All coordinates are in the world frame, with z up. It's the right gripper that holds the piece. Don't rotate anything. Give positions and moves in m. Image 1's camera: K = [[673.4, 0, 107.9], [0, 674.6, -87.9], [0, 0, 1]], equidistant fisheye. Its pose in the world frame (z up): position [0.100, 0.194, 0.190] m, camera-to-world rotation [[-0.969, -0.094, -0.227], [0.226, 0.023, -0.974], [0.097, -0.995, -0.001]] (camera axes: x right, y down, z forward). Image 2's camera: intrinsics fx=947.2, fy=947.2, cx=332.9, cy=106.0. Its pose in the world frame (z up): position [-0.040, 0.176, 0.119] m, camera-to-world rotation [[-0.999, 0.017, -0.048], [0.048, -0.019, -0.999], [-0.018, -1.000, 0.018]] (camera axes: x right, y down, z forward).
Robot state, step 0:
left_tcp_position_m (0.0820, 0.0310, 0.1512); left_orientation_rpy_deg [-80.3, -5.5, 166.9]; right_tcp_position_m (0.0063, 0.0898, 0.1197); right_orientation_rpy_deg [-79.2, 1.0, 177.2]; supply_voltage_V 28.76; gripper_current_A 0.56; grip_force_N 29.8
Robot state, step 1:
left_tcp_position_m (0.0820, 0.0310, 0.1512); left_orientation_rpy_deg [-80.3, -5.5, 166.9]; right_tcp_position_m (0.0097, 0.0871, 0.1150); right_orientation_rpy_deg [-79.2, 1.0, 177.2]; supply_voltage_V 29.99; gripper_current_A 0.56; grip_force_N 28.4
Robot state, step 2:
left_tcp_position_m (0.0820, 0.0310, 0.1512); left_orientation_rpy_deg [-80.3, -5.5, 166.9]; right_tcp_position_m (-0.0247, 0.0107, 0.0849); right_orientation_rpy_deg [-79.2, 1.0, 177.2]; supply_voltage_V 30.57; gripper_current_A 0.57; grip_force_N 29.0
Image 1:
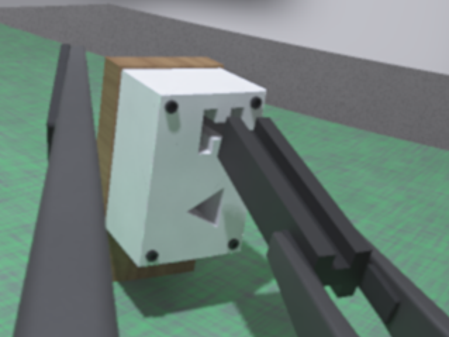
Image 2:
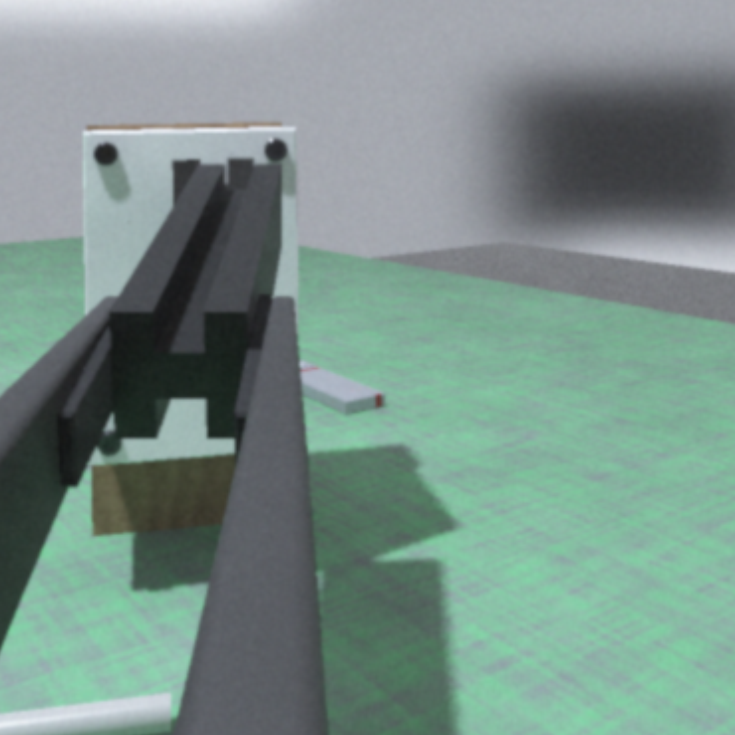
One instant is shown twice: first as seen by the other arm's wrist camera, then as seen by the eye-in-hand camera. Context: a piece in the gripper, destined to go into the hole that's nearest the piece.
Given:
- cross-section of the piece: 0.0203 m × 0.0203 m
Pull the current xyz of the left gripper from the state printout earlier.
(0.0820, 0.0310, 0.1512)
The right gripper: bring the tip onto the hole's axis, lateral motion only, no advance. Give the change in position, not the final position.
(0.0059, 0.0008, 0.0006)
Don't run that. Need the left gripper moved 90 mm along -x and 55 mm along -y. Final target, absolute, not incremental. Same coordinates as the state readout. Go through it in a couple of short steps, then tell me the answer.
Now at (0.0820, 0.0310, 0.1512)
Move by (-0.0900, -0.0550, 0.0000)
x: 0.0820 - 0.0900 = -0.0080
y: 0.0310 - 0.0550 = -0.0240
z: 0.1512 + 0.0000 = 0.1512
Answer: (-0.0080, -0.0240, 0.1512)
